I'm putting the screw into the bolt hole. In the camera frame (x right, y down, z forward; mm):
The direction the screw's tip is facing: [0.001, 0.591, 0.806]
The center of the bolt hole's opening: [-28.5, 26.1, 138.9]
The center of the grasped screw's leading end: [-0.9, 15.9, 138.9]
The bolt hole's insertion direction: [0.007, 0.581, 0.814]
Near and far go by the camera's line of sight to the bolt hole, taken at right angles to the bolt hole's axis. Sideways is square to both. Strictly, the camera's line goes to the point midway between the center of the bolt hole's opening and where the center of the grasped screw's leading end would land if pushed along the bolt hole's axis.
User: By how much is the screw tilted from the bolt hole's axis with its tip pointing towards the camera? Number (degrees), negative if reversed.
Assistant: 0.6
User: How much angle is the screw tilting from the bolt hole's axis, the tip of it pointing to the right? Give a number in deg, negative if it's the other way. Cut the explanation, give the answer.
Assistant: -0.5
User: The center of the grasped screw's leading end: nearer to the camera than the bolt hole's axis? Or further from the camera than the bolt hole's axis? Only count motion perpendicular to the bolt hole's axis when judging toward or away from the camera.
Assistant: further
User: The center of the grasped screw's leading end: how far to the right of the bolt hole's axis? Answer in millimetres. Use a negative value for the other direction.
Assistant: 28.8
